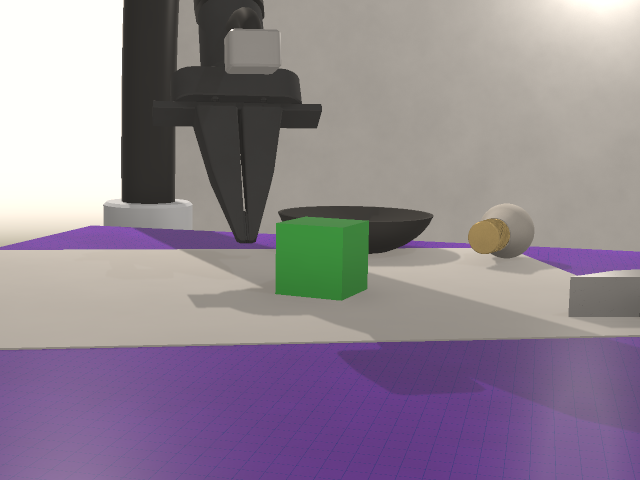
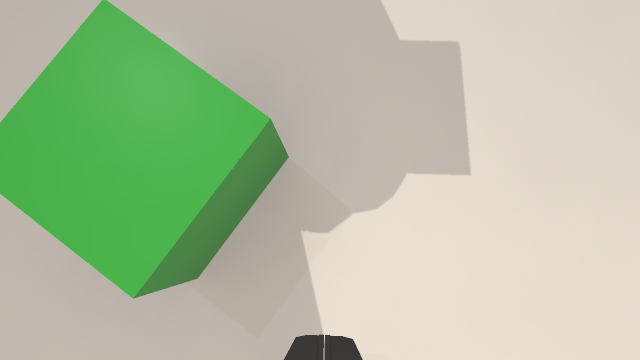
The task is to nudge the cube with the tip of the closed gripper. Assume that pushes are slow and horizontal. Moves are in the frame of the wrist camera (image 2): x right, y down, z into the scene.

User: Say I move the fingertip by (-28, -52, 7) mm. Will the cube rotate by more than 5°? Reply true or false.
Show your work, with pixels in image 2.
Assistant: The push goes from (324, 341) to (211, 119).
In image 2, it goes mostly up.
The center of mass is at (158, 160). Projected to the push's height, it's at (151, 157).
The push's line passes right of the center of mass.
Pushing up, right of the center of mass, turns it counterclockwise.
Answer: true

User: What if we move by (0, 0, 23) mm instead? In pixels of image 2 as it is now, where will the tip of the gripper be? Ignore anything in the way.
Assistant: (323, 312)

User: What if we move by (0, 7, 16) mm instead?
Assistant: (323, 345)
